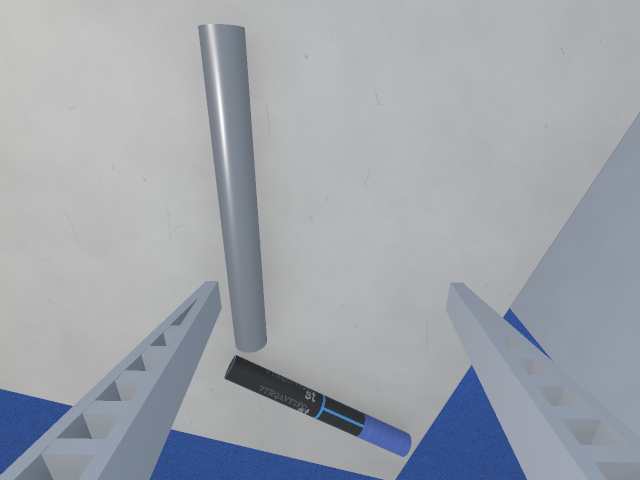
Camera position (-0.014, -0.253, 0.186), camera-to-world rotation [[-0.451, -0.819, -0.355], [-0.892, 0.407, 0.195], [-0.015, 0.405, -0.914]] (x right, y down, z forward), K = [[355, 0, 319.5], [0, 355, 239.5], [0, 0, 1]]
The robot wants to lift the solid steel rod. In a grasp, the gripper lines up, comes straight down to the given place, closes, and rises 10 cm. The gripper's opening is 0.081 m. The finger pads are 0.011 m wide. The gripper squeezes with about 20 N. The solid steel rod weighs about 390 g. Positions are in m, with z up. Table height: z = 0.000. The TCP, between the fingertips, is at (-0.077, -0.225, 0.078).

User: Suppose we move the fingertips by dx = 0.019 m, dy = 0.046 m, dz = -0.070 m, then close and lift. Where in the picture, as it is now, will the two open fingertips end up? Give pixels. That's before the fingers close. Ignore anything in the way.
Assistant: (165, 229) and (314, 229)

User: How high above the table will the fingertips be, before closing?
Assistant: 0.008 m

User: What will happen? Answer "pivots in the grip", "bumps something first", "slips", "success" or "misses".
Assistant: success

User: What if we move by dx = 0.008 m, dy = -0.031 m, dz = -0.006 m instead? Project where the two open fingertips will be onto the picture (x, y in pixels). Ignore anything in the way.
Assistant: (285, 234) and (519, 235)

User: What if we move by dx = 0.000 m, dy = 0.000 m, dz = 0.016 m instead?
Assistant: (206, 322) and (463, 324)

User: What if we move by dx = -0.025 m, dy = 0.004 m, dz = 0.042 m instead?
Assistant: (216, 451) and (512, 455)

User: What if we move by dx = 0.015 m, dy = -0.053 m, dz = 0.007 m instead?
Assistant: (335, 203) and (613, 204)
